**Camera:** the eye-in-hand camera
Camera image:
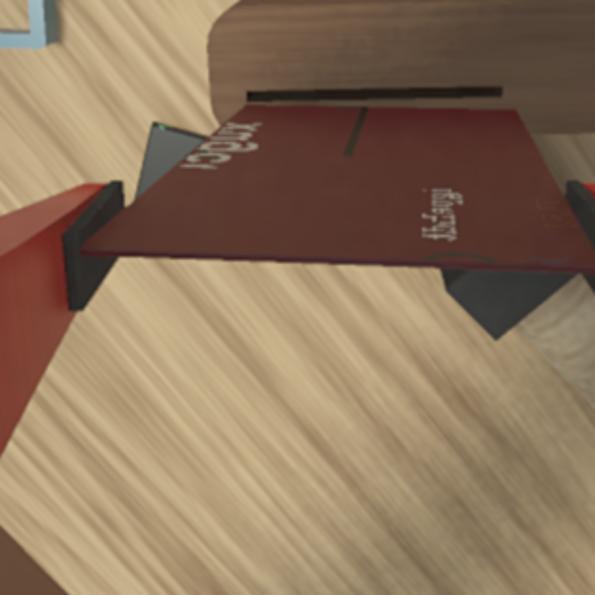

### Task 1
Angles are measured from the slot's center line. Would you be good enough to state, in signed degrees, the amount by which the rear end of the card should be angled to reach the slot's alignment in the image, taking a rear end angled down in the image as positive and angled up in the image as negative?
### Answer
+2°
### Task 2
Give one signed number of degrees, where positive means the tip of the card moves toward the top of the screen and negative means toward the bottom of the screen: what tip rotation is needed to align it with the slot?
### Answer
2
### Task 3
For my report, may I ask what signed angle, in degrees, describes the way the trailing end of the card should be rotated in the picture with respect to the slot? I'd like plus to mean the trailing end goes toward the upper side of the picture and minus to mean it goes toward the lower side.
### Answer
-2°
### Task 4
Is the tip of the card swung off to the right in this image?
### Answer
Yes.
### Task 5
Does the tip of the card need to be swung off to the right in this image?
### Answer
No.
